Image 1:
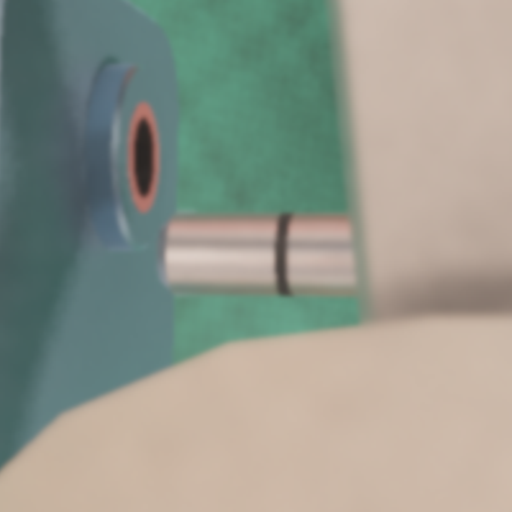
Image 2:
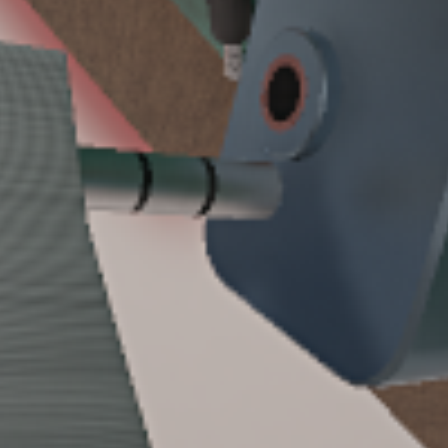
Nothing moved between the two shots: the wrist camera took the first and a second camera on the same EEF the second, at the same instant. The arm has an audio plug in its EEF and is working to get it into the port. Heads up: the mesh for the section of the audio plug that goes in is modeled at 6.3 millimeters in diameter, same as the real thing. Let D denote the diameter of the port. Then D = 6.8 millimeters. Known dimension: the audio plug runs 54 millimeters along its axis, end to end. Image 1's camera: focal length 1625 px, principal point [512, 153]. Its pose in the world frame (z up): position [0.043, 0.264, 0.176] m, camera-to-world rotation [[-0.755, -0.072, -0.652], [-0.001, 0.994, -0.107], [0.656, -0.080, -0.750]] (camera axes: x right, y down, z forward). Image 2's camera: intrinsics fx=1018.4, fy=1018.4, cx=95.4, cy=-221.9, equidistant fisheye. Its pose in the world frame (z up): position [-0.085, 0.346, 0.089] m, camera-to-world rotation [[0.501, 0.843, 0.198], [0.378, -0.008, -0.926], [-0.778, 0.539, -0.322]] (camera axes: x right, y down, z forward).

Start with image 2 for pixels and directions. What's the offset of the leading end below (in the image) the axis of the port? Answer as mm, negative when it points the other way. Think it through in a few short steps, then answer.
Leading end at [271, 190], port at [283, 93]
Gap along the axis ≈ 4.4 mm
Pushed straight in, it lands at [303, 191]
Its miss has a component of 97.1 px toward the bottom of the picture
Scale that way ≈ 8.76 px/mm
Offset = 97.1 / 8.76 = 11.1 mm
Answer: 11.1

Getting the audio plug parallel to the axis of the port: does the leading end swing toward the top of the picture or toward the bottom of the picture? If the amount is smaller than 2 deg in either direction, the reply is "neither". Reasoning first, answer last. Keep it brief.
Leading end at [271, 190]
20 mm back along its center line: [104, 179]
If it were straight, that would be at [103, 180]
The difference has a component of 0.8 px toward the top of the picture
At about 9.95 px/mm, that's 0.8 / 9.95 = 0.1 mm
Its rear end leans asin(0.1 / 20) = 0° that way
Answer: neither

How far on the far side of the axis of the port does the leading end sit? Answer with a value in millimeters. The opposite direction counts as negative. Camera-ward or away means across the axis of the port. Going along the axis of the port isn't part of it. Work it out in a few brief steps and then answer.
Image 2: leading end at [271, 190], port at [283, 93]
Image 1: leading end at [164, 253], port at [143, 157]
Let g be the gap along the axis, d the offset away from image 2's camera, and s the offset downward in image 2
s ≈ 11.1 mm
In image 2 it looks -0.1 mm out along the axis: 0.82 g + 0.57 d - 0.03 s = -0.1
In image 1 it looks 7.3 mm across the axis (down is positive): -0.99 d + 0.15 s = 7.3
Solving: g = 4.2 mm, d = -5.7 mm
Answer: -5.7

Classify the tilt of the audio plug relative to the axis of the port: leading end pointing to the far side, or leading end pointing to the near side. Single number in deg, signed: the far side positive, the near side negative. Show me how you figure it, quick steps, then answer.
Leading end at [271, 190]
20 mm back along its center line: [104, 179]
If it were straight, that would be at [103, 180]
The difference has a component of 1.0 px to the near side
At about 4.48 px/mm, that's 1.0 / 4.48 = 0.2 mm
Its rear end leans asin(0.2 / 20) = 1° that way, so its leading end points to the far side
Answer: 1
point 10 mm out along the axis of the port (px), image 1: [263, 157]
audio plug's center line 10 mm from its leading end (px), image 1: [294, 254]
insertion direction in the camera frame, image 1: [-1.00, 0.00, 0.05]
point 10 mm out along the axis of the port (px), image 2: [209, 85]
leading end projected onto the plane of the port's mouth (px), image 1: [107, 253]

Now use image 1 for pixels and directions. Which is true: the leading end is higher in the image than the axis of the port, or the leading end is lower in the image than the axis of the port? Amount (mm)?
lower, 7.6 mm

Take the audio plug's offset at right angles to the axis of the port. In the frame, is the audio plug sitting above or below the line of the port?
Below

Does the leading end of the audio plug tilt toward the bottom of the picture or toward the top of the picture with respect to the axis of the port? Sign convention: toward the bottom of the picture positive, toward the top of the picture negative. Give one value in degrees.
-1

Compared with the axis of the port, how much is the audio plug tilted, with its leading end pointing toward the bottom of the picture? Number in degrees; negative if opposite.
-1
